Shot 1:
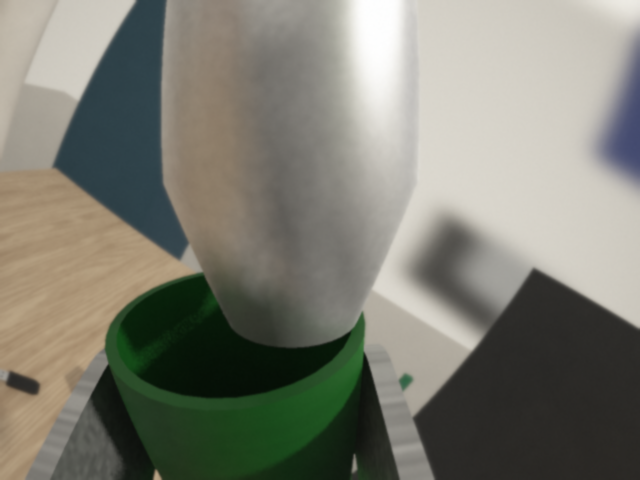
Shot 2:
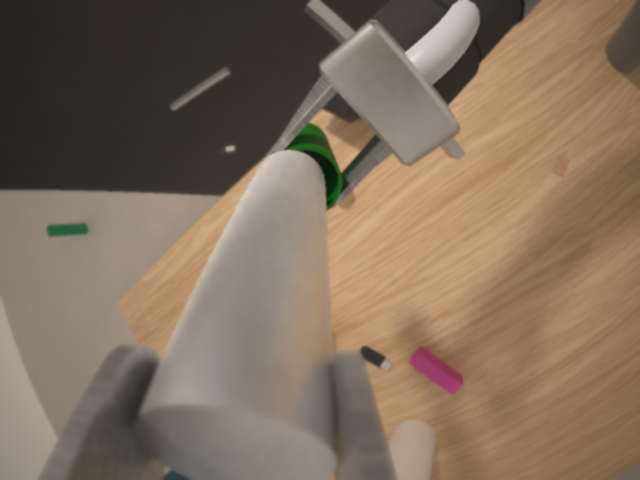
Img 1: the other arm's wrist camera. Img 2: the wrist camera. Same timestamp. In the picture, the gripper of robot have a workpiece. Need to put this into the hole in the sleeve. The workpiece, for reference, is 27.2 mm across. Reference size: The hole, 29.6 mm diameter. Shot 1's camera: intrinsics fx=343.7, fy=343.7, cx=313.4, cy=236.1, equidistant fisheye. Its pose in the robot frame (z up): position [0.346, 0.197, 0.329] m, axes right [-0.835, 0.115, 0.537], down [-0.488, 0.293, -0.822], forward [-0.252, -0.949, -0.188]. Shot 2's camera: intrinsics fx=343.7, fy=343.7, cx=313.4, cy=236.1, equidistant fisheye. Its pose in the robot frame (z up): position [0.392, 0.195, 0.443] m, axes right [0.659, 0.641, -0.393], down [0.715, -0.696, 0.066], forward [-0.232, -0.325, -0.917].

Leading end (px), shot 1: (292, 312)
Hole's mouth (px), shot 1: (232, 316)
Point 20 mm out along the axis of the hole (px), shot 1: (217, 150)
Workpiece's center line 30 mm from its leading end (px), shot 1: (291, 52)
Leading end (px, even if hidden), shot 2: (292, 171)
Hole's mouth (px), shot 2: (304, 183)
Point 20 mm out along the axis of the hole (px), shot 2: (305, 199)
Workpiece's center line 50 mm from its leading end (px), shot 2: (280, 223)
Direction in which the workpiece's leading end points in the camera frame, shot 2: [0.01, -0.47, 0.88]
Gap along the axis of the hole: 0.6 mm
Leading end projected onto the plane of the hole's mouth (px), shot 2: (292, 171)
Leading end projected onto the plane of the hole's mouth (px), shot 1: (293, 316)
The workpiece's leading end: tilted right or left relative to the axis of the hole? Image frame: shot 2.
Right
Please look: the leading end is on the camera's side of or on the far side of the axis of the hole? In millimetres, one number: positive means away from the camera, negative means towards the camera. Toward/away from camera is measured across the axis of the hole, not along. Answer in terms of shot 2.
-5.3
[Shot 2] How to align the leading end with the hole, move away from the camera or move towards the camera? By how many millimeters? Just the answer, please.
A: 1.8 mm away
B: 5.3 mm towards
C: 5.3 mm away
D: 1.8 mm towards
C
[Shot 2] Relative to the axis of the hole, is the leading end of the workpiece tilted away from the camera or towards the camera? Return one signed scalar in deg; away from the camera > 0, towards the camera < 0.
-1
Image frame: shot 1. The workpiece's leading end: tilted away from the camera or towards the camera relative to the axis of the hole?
Towards
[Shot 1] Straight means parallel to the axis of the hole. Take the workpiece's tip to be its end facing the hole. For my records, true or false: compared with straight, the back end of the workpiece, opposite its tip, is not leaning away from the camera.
False
